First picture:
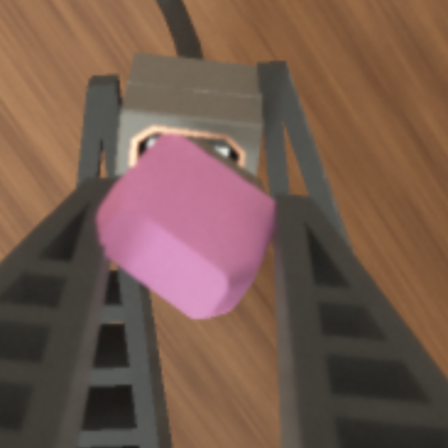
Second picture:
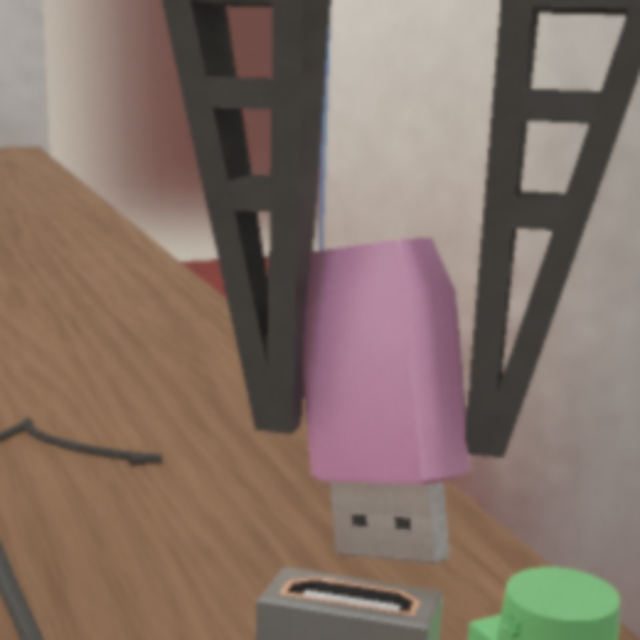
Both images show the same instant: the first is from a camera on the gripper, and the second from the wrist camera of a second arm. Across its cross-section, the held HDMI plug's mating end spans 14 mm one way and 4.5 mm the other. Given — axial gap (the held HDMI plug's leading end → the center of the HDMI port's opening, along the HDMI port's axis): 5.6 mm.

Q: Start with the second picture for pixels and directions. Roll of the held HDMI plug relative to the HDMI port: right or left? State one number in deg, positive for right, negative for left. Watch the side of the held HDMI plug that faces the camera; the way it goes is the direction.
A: -26
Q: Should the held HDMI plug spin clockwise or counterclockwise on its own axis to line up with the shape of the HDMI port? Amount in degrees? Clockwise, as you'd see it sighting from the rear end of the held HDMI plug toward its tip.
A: counterclockwise, 26°
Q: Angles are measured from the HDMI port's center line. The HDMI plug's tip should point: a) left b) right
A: a
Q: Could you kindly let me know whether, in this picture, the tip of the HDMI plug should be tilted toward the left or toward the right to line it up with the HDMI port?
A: The tip should be tilted toward the left.
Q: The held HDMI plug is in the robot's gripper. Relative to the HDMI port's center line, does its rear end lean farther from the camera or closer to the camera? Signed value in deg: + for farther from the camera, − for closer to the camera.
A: 10
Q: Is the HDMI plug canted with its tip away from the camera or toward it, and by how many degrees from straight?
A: Tip toward the camera, 10°
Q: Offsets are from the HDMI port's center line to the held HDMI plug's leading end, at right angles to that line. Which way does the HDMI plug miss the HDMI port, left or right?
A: right
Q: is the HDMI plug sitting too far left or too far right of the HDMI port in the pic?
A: too far right
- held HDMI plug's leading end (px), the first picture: [222, 171]
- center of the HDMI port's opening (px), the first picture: [187, 151]
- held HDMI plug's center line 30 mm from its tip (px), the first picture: [173, 247]
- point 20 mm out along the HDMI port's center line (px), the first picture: [181, 219]
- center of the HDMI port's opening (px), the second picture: [351, 594]
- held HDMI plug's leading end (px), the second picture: [396, 555]
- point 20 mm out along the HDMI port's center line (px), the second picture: [362, 428]
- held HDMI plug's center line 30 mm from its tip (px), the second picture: [373, 289]
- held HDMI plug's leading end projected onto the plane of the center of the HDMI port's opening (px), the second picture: [393, 599]
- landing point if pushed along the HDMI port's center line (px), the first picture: [222, 153]
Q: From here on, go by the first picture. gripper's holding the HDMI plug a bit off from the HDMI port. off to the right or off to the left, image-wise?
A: to the right
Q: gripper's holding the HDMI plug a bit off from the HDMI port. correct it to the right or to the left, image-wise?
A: to the left
